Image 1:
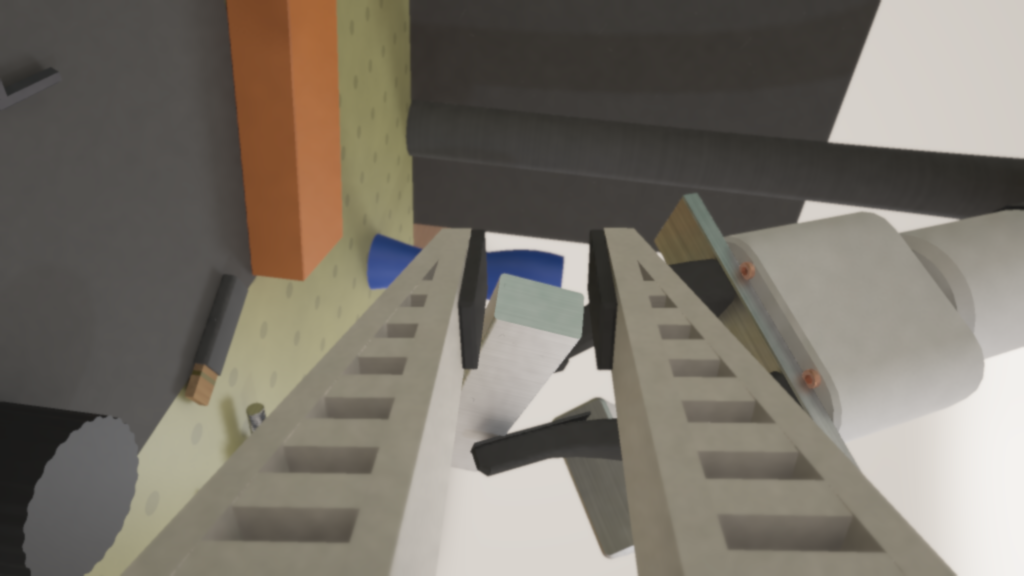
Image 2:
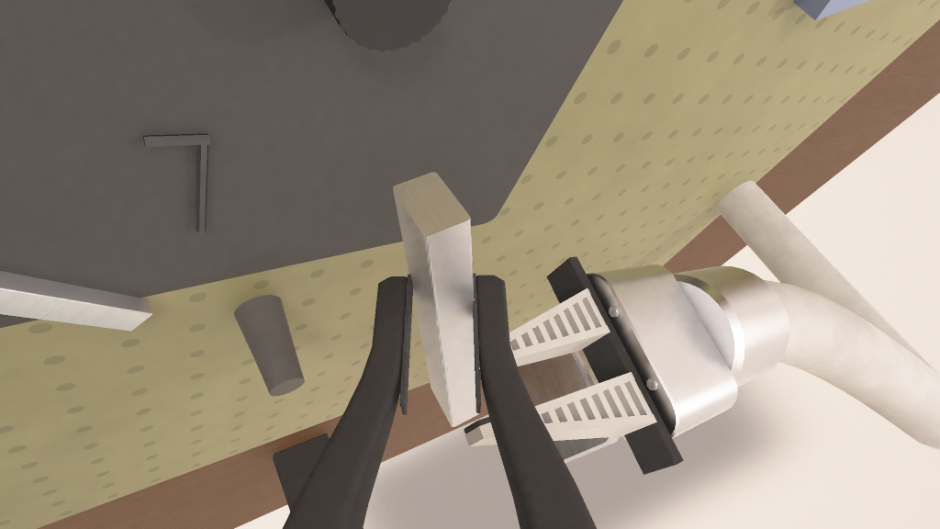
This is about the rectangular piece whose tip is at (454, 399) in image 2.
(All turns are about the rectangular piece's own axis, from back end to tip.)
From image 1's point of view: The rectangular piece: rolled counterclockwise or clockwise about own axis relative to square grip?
Clockwise
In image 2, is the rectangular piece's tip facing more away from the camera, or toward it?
Away
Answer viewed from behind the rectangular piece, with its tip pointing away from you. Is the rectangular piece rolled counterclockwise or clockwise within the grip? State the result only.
Counterclockwise
